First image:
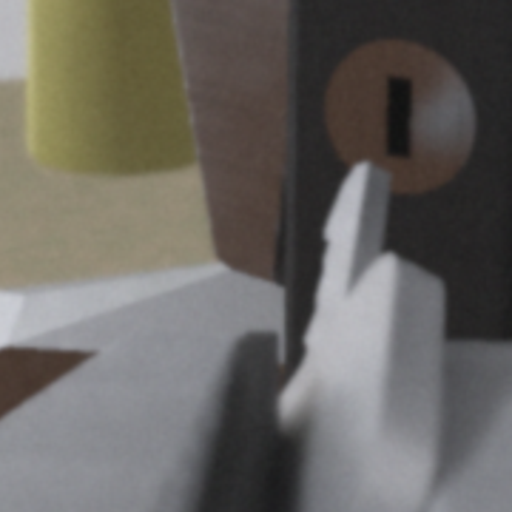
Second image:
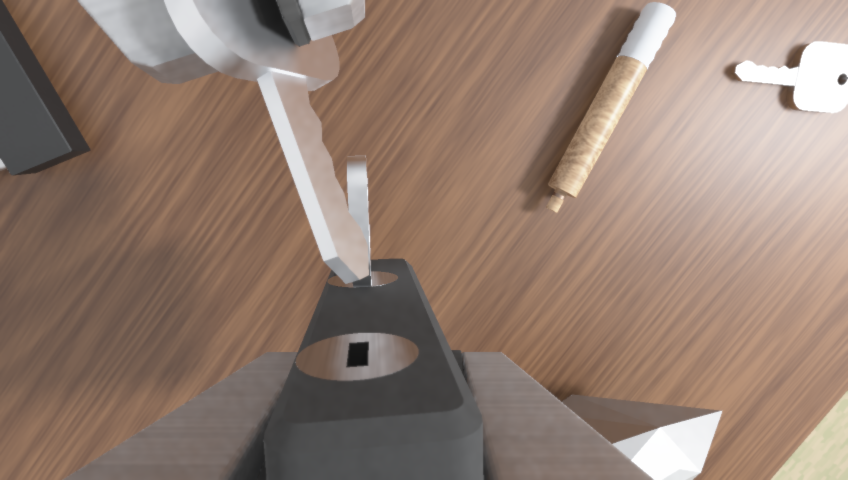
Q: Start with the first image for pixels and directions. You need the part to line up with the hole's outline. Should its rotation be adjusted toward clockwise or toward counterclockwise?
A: It should be adjusted toward counterclockwise.

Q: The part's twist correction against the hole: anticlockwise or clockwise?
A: The twist correction is anticlockwise.

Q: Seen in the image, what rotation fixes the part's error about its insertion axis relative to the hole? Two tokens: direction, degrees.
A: anticlockwise 30

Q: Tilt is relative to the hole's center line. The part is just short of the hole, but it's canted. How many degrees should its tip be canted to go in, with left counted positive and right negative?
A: -17°

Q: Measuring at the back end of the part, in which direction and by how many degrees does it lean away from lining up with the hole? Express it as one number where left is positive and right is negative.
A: -17°

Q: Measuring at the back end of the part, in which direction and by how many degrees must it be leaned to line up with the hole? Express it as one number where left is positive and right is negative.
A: +17°

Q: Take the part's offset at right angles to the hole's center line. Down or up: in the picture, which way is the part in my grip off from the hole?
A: down

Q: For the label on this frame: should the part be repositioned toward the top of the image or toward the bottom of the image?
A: Top

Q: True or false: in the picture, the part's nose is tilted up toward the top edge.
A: True

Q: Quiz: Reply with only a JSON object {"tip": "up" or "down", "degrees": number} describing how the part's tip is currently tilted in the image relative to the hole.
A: {"tip": "up", "degrees": 8}

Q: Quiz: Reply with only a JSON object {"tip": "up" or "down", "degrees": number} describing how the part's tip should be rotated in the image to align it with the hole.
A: {"tip": "down", "degrees": 8}

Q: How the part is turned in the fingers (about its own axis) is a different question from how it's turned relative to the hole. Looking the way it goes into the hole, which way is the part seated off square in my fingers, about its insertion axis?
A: Clockwise

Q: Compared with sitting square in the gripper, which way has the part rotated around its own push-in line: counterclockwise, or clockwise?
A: It has rotated clockwise, by 29 degrees.
